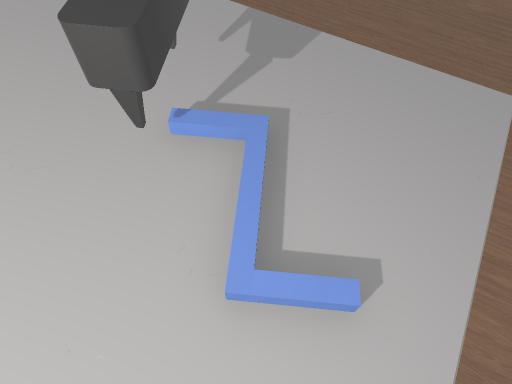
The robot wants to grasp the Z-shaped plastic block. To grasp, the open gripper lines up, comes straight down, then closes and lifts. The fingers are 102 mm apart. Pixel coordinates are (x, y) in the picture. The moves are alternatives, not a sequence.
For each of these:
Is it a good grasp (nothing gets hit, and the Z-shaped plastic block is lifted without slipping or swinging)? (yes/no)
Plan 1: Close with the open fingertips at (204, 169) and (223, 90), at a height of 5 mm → yes
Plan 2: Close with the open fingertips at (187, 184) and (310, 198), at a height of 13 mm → yes
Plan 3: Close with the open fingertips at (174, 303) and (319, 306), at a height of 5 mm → no
